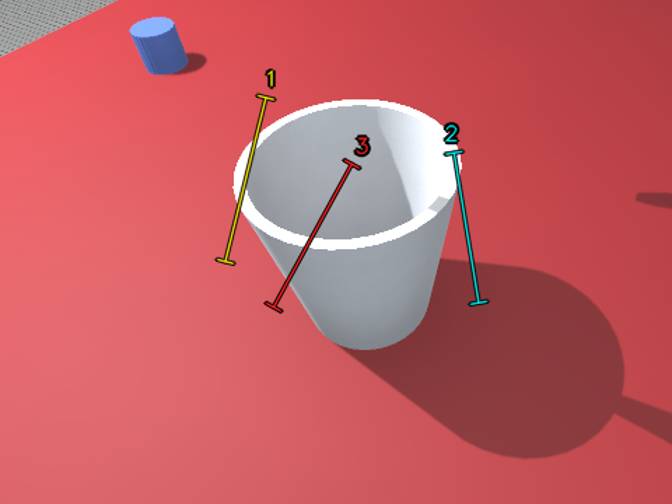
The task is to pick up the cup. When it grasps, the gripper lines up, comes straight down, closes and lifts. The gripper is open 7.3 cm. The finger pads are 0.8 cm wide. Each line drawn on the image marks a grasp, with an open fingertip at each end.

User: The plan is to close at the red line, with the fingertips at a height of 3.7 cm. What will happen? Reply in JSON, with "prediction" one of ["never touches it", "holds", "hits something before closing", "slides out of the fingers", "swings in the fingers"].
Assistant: {"prediction": "holds"}
